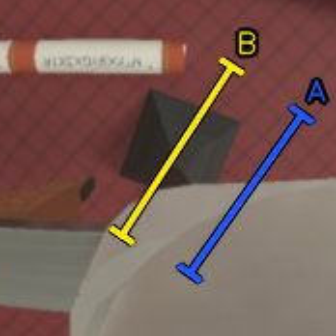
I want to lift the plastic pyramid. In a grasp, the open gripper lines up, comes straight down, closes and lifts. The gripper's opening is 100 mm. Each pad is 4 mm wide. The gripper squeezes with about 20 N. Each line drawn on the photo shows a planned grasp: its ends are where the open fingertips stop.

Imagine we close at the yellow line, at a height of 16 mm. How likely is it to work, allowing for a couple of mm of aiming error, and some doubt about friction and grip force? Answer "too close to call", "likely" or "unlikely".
unlikely
